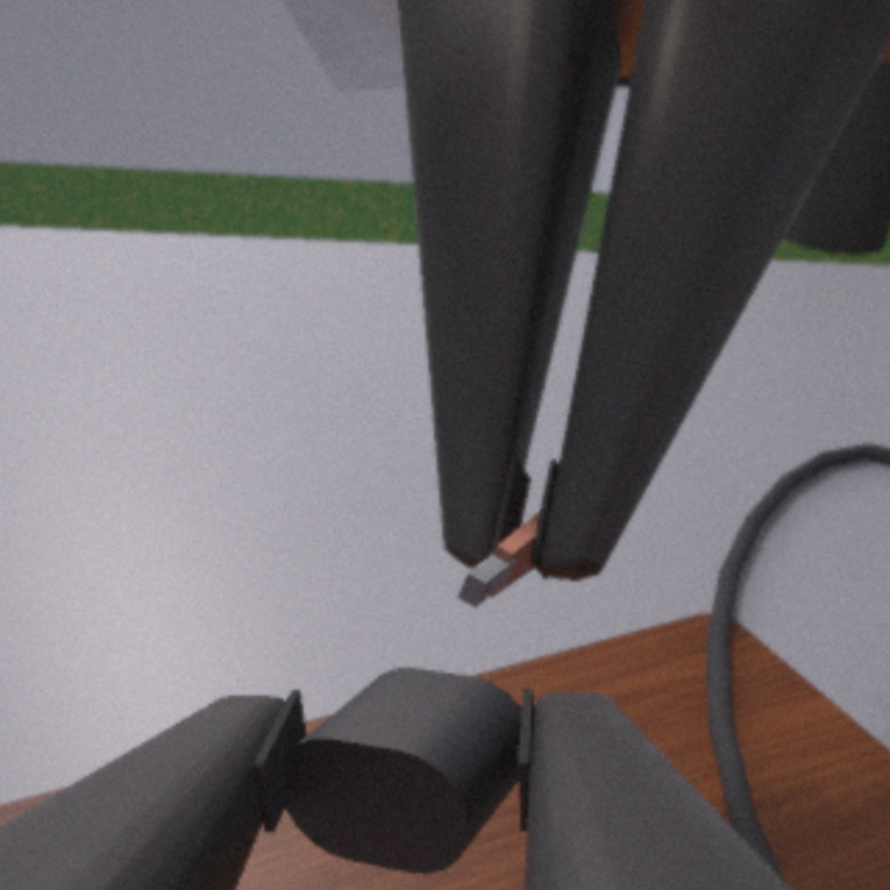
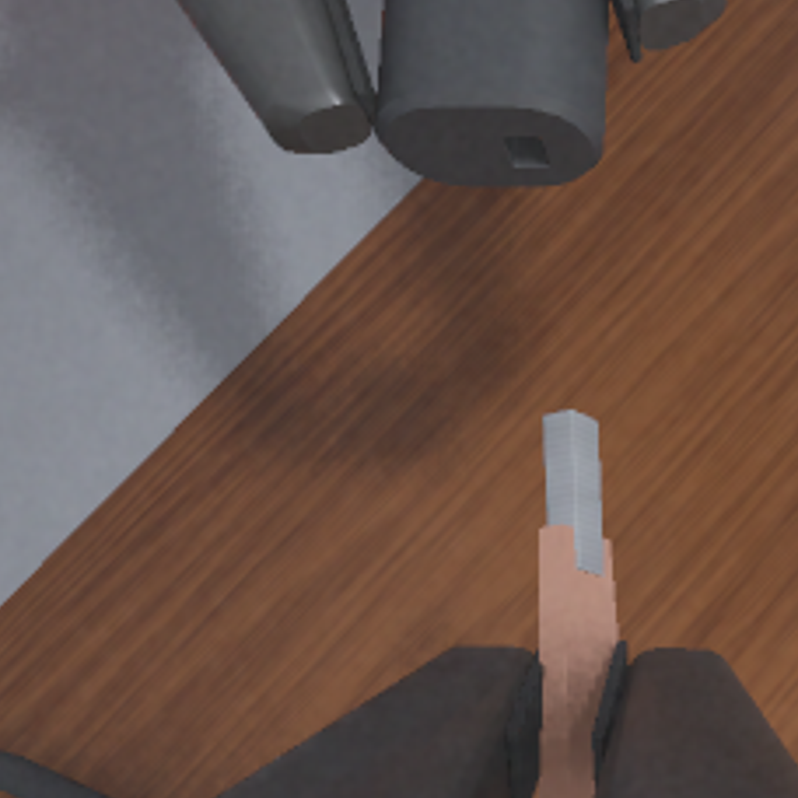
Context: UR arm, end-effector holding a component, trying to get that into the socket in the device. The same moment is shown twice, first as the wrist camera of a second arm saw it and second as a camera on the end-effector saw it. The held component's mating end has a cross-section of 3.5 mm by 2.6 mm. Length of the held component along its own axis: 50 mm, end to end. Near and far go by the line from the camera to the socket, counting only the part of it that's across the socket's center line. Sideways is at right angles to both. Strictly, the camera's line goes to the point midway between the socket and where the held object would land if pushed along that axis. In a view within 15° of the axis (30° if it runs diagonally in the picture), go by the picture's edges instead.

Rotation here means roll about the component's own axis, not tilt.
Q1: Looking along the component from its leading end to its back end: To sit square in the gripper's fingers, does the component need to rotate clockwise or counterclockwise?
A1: Counterclockwise
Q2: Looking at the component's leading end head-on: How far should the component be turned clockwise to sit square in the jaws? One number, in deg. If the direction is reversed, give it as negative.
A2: -25
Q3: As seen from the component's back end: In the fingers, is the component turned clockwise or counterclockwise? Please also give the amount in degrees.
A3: Counterclockwise, 25 deg
